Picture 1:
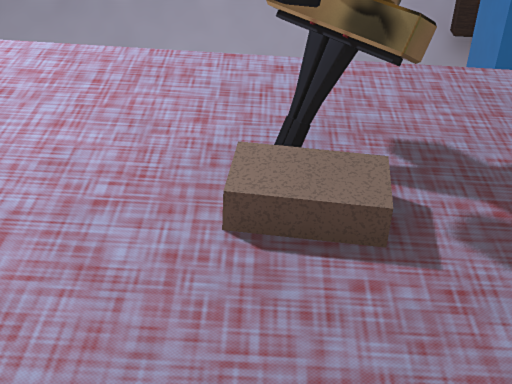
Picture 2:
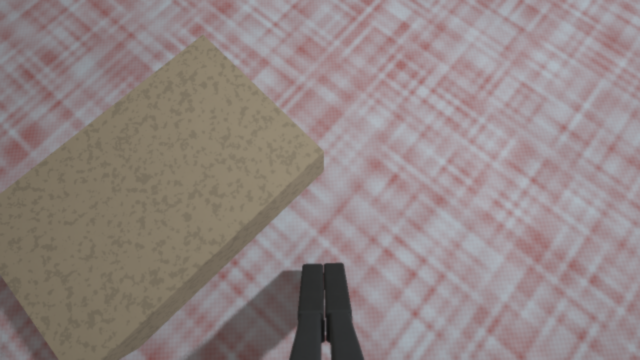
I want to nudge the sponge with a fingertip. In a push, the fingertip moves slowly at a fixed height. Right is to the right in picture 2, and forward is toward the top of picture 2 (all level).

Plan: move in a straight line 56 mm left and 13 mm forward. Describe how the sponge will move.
It slides, and turns clockwise by about 20° (seen from above).
